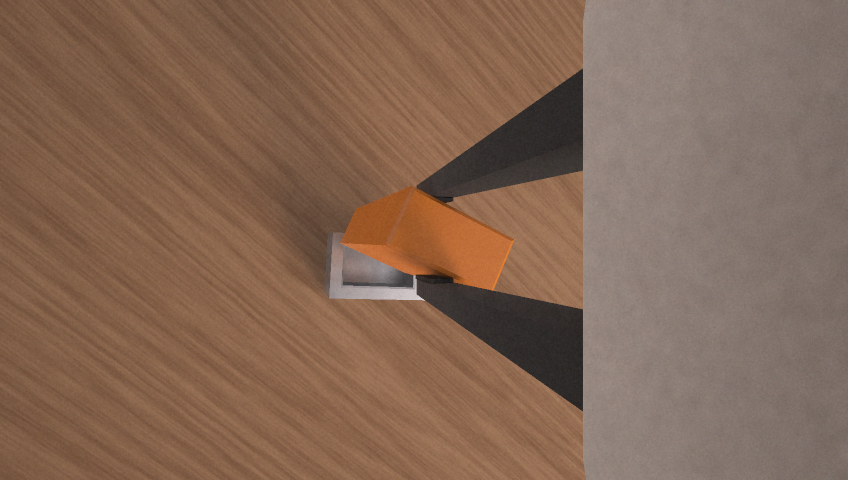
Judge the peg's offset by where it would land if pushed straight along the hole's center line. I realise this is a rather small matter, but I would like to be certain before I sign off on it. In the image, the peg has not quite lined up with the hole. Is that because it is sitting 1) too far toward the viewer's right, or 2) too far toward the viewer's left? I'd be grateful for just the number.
2
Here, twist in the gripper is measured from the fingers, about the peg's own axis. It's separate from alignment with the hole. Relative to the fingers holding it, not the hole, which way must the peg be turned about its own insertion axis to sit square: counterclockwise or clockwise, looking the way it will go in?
Counterclockwise
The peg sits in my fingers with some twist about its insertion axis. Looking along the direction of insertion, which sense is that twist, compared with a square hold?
Clockwise
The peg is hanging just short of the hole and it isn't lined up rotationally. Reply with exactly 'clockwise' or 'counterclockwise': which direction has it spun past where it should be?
clockwise
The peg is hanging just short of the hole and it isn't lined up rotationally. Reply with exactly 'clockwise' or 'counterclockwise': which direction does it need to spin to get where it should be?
counterclockwise
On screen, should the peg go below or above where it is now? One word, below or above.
below
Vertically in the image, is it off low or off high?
High
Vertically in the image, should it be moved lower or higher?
Lower
